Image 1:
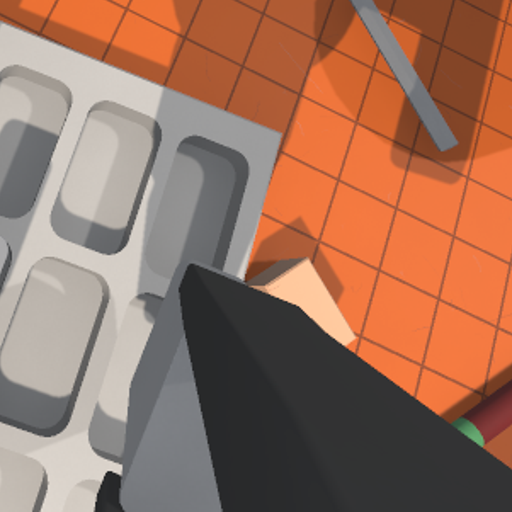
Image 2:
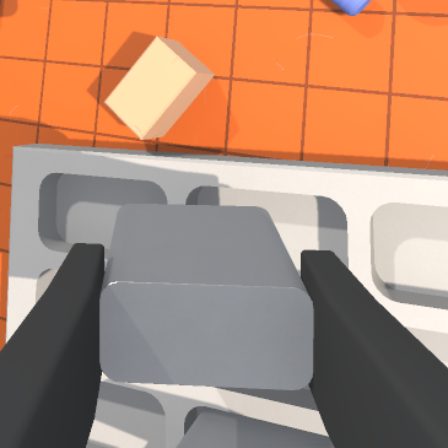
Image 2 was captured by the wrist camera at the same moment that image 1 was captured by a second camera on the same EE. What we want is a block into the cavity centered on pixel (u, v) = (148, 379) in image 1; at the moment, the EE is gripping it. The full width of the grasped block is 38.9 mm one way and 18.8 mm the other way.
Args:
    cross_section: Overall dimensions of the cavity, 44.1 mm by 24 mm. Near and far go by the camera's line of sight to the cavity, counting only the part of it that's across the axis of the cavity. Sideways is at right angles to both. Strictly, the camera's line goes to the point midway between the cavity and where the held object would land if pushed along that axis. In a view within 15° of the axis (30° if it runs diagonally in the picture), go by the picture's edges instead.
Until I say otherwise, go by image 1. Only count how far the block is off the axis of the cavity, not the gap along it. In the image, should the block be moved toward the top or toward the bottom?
Bottom
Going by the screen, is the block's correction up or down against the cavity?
The correction is down on the screen.
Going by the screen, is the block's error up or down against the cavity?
The error is up on the screen.
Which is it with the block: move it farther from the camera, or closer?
Move it closer to the camera, 1.0 mm.
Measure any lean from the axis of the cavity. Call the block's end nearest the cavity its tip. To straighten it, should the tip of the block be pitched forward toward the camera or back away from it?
The tip should be pitched forward toward the camera.
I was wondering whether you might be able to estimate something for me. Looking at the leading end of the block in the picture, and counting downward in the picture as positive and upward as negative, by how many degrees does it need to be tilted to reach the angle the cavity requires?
+21°
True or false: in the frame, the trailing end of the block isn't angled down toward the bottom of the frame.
False
